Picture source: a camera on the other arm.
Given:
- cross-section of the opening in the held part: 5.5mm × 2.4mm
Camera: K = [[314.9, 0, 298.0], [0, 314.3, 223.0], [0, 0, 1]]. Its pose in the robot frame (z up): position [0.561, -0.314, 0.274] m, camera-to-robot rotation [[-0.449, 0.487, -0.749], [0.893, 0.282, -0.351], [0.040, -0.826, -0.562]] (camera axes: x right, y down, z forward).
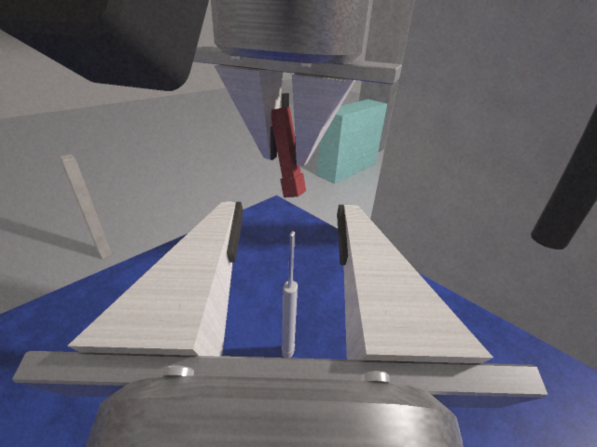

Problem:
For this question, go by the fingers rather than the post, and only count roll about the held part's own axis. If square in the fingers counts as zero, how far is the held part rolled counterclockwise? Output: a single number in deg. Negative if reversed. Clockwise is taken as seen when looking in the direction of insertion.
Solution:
-2

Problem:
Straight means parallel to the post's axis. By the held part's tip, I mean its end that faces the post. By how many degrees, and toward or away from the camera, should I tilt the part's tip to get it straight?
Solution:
16 degrees, away from the camera.

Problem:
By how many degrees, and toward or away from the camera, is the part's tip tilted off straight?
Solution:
16 degrees, toward the camera.

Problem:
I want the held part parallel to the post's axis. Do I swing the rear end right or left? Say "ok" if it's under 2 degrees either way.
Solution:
right

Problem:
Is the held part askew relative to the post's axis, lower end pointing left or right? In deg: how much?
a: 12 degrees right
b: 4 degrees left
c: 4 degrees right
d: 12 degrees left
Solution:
a

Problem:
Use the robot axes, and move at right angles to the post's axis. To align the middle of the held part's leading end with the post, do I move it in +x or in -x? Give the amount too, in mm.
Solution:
+x, 4 mm

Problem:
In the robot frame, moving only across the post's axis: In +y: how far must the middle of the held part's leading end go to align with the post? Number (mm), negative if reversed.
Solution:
1

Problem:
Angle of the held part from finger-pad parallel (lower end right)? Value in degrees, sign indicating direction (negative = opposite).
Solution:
17

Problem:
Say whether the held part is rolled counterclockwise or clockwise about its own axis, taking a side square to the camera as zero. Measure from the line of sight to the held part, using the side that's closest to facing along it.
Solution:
clockwise

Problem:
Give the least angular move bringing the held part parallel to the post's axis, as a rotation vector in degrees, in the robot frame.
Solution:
[-18, 9, 0]

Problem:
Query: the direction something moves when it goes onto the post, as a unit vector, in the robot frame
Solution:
[0.00, 0.00, -1.00]

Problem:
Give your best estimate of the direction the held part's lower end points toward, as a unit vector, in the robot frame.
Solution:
[0.15, 0.30, -0.94]

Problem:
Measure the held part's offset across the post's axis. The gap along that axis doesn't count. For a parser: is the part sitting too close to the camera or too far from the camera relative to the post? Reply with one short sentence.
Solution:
It is too far from the camera.

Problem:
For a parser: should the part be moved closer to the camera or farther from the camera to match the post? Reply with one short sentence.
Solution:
It should be moved closer to the camera.

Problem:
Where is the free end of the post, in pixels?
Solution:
[292, 233]

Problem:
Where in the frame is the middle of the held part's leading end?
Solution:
[295, 194]

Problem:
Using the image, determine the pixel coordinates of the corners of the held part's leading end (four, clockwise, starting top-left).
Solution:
[283, 197], [292, 192], [306, 191], [298, 197]

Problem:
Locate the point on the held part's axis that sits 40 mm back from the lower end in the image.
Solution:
[282, 124]

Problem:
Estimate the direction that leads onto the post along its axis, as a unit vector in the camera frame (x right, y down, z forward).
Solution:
[-0.04, 0.83, 0.56]

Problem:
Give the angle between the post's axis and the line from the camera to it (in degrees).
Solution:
54 degrees

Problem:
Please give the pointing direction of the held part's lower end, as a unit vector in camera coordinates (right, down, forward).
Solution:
[0.17, 0.94, 0.31]

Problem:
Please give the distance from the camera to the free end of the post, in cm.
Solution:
19.7 cm

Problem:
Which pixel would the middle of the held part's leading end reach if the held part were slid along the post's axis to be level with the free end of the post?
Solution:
[293, 229]

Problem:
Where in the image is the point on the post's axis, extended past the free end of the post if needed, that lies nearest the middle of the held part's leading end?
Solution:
[293, 197]

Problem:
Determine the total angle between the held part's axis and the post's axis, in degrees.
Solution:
20 degrees
